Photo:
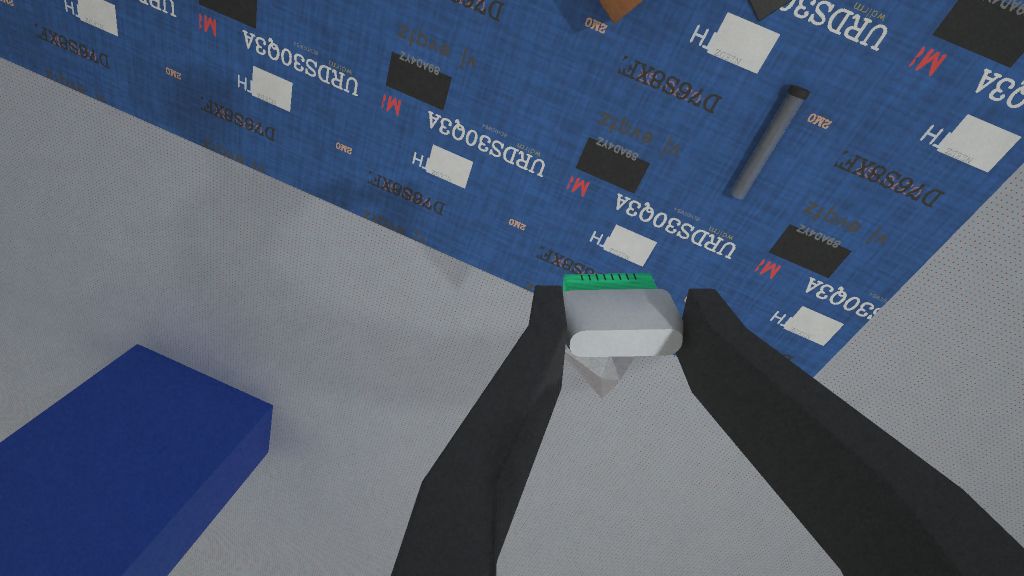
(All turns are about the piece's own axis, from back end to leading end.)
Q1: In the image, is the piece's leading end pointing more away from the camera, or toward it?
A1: Away
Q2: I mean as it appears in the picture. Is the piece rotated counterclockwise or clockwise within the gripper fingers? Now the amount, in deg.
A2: Counterclockwise, 2°
